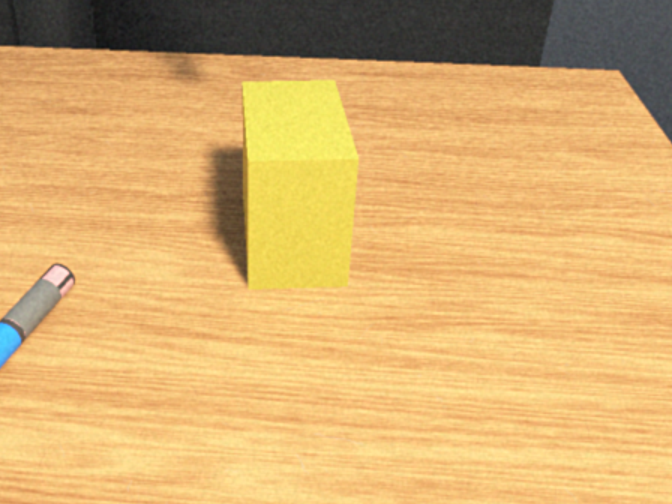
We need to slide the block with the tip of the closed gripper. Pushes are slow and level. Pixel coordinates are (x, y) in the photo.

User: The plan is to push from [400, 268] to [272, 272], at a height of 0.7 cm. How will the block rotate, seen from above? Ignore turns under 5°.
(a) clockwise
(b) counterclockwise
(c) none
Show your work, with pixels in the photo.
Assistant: In the photo, it goes mostly left.
The center of mass is at [293, 180]. Projected to the push's height, it's at [291, 228].
The push's line passes below the center of mass.
Pushing left, below the center of mass, turns it clockwise.
Answer: a
